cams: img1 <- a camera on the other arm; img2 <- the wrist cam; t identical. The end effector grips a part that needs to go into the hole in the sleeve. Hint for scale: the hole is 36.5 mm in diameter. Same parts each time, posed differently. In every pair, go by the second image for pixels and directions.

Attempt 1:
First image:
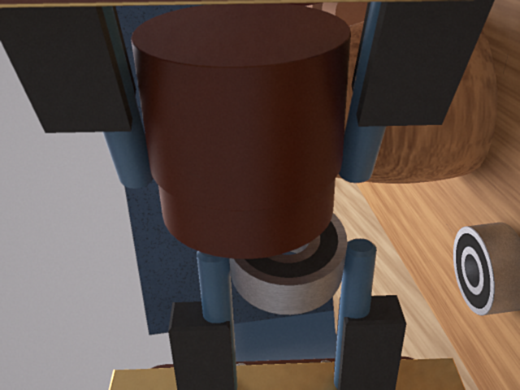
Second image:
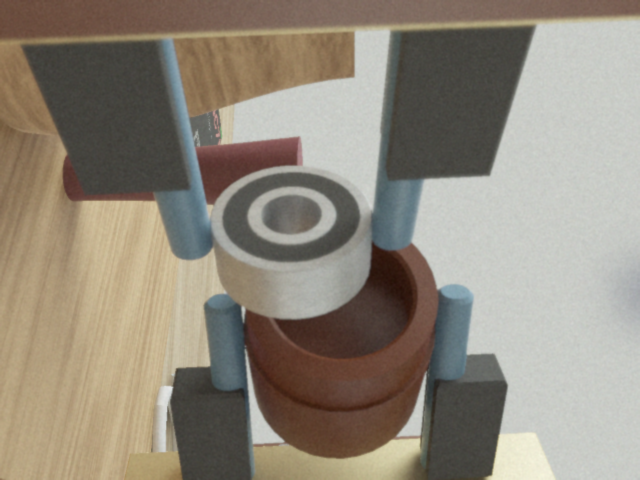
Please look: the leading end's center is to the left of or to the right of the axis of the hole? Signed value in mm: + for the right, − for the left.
-12
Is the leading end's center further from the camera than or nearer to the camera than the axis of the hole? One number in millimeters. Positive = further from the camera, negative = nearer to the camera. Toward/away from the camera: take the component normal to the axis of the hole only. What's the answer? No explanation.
0
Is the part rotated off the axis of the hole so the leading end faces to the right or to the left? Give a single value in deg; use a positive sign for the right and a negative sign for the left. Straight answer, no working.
1
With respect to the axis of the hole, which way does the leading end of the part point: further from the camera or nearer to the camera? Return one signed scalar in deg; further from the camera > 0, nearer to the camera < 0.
-11
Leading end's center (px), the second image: (293, 260)
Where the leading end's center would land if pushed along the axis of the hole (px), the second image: (295, 289)
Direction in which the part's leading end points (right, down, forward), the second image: [0.01, 0.73, 0.68]

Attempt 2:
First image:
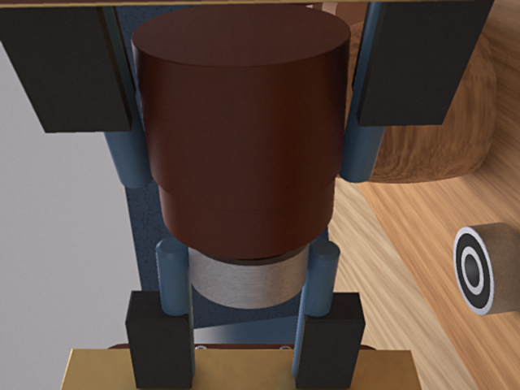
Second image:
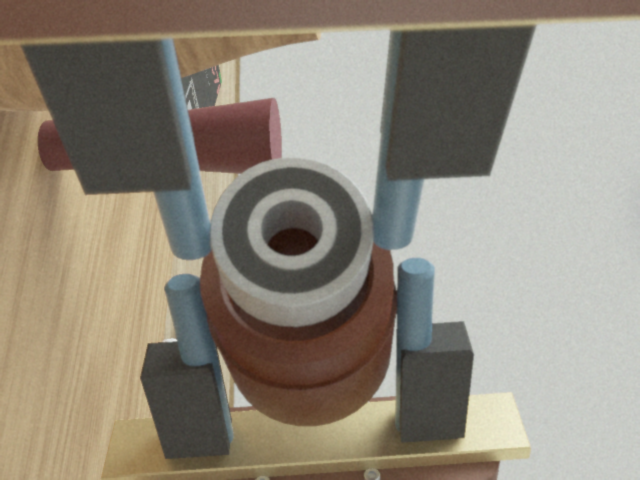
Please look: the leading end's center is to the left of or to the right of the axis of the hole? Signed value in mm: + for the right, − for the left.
0
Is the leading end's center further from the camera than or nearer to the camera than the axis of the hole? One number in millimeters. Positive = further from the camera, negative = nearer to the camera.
0
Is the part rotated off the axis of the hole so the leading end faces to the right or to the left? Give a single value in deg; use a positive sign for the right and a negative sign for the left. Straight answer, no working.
-2
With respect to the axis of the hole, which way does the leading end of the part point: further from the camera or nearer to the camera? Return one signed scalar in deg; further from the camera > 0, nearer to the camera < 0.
6
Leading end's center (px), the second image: (293, 253)
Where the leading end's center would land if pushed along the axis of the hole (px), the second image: (296, 271)
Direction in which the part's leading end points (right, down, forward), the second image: [-0.01, 0.41, 0.91]
